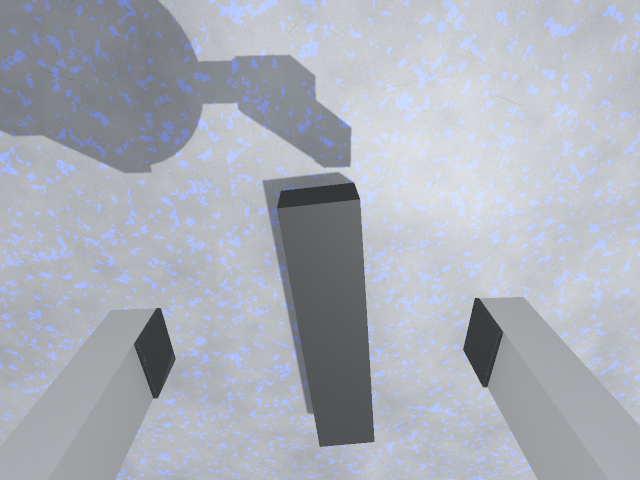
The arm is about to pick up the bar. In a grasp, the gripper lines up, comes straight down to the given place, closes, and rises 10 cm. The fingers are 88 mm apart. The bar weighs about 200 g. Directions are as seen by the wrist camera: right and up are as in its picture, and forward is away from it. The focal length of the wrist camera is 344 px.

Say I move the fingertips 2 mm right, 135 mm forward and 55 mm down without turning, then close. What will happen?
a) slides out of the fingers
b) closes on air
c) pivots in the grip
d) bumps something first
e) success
e

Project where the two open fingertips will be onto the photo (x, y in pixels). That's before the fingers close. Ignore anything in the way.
(257, 360) and (385, 356)

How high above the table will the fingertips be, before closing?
17 mm

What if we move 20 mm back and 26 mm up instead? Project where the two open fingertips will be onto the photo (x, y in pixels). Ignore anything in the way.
(132, 245) and (503, 234)

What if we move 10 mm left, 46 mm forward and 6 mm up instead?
(193, 291) and (399, 284)
